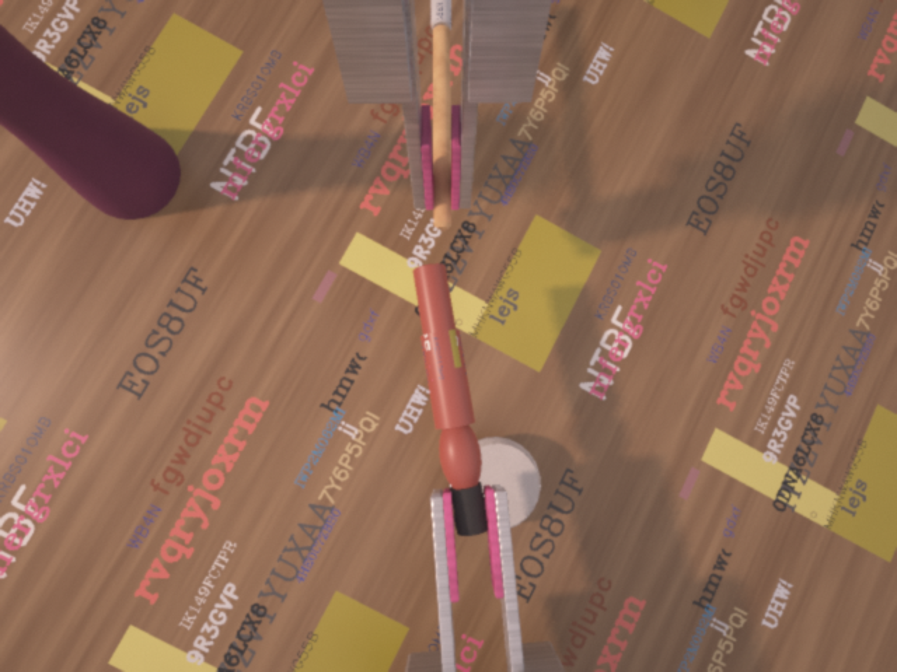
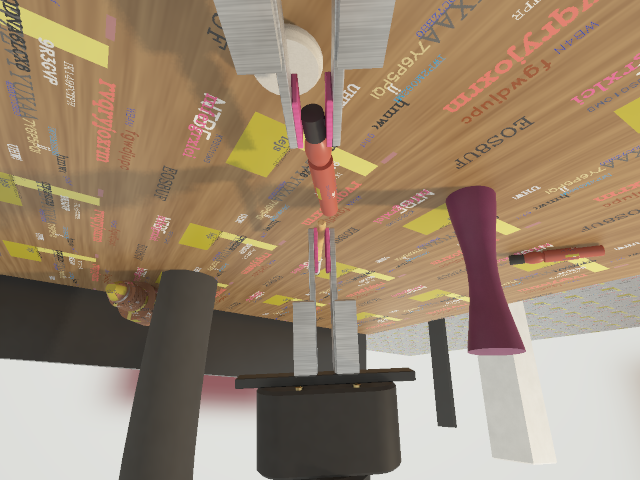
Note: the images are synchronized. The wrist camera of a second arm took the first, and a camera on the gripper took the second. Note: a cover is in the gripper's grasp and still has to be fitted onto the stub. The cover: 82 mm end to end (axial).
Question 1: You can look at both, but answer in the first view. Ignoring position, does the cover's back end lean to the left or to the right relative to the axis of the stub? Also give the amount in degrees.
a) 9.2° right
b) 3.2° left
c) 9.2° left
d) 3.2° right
a

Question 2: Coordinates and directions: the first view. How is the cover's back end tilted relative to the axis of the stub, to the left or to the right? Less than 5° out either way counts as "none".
Right

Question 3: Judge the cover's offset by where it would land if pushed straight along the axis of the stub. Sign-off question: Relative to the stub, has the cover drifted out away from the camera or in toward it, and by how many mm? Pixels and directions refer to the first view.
Out away from the camera, 3.6 mm

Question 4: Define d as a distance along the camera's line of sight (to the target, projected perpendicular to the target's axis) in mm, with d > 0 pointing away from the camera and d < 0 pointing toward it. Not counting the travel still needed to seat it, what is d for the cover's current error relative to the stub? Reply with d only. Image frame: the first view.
3.6
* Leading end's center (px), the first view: [428, 268]
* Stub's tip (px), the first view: [442, 228]
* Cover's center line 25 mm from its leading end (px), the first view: [441, 345]
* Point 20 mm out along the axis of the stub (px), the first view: [443, 290]
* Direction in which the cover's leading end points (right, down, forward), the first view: [-0.17, -0.98, 0.09]
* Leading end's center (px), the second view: [329, 209]
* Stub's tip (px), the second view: [321, 222]
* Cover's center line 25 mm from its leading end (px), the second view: [325, 187]
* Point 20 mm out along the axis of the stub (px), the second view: [323, 208]
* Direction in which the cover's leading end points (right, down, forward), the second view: [0.11, 0.41, 0.91]
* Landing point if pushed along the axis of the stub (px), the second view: [328, 217]
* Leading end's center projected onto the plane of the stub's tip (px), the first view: [428, 232]

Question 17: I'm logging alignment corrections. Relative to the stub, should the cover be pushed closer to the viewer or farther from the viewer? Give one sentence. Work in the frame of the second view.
It should be pushed closer to the viewer.
